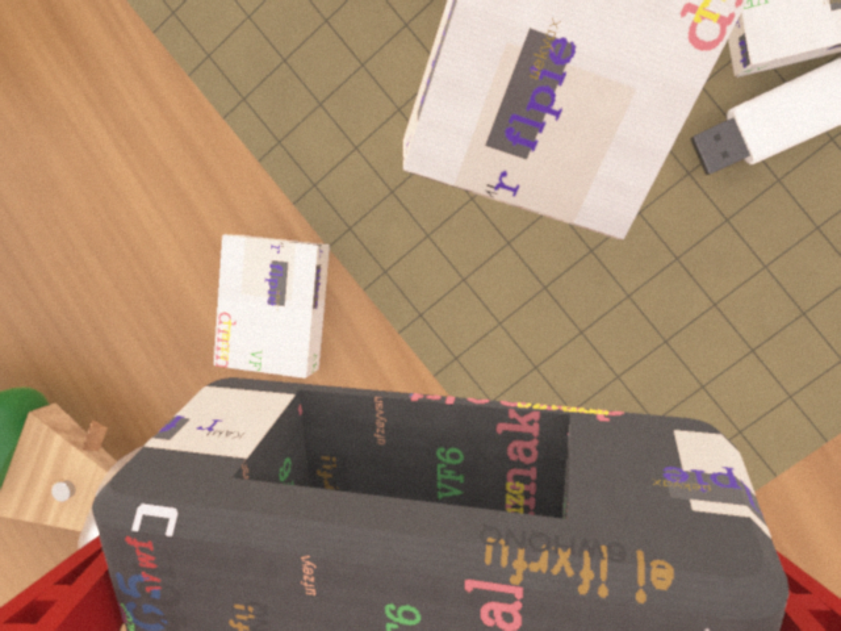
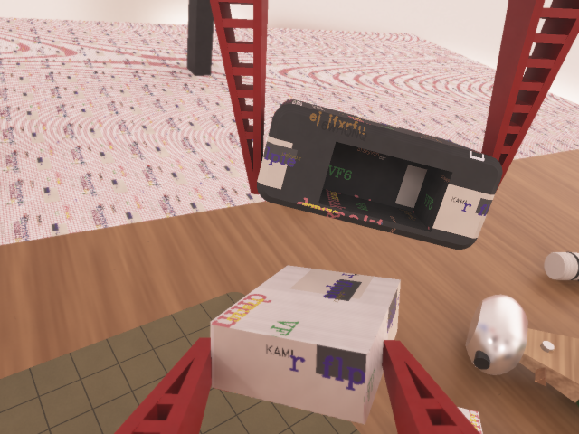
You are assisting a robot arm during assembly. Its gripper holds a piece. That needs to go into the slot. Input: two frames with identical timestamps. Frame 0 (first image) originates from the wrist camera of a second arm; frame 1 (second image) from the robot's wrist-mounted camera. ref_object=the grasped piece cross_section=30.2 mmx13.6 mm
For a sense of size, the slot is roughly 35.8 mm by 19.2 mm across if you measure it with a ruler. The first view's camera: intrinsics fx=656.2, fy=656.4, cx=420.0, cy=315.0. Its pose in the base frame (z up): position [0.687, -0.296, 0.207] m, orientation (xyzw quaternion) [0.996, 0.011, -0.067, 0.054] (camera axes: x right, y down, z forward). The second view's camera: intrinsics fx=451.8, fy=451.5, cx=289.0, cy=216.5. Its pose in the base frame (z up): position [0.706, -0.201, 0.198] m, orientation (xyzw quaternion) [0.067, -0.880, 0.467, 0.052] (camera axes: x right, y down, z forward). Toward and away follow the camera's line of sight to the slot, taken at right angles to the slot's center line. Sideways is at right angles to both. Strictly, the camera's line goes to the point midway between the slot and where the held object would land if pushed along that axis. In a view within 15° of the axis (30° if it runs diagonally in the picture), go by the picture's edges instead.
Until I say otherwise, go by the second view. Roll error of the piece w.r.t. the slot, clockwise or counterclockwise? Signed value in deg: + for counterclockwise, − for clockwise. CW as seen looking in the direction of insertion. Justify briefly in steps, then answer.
Across its leading end, its midline runs from (287, 288) to (399, 305)
Matched to the slot, that would run from (289, 275) to (396, 318)
So it's rolled about 14° counterclockwise
So: 14
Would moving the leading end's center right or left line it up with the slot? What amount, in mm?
23.0 mm right
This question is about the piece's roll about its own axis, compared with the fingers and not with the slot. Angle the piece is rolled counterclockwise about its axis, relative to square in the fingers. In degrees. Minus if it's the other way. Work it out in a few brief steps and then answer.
Across its leading end, its midline runs from (287, 288) to (399, 305)
Square in the fingers, that would run from (287, 289) to (399, 304)
So it's rolled about 1° clockwise
So: -1
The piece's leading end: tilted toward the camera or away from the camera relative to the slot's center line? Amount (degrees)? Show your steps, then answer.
Leading end at (340, 296)
30 mm back along its center line: (303, 344)
If it were straight, that would be at (354, 364)
The difference has a component of 30.6 px toward the camera
At about 4.42 px/mm, that's 30.6 / 4.42 = 6.9 mm
Its rear end leans asin(6.9 / 30) = 13° that way, so its leading end points away from the camera
So: 13 degrees away
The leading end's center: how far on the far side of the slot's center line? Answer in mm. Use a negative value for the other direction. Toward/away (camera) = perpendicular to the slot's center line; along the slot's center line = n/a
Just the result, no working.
16.0
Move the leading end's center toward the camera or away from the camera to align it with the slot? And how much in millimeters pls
16.0 mm toward
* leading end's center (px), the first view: (508, 189)
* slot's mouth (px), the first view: (411, 444)
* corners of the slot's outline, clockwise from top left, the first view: (299, 389), (570, 414), (567, 519), (231, 477)
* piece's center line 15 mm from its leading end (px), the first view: (553, 80)
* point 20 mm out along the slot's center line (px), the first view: (405, 283)
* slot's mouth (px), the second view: (384, 188)
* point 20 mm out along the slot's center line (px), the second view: (399, 205)
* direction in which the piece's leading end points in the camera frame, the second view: [0.35, -0.16, 0.92]
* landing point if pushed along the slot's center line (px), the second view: (334, 262)
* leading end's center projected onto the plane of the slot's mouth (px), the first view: (504, 347)
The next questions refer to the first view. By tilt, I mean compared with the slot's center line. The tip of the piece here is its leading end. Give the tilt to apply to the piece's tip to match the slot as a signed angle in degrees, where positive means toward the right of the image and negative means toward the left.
+20°
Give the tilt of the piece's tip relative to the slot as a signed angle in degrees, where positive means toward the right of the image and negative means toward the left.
-20°
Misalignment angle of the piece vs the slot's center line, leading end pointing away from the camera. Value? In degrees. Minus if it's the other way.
4
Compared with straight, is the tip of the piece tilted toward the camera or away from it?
The tip is tilted 4° away from the camera.
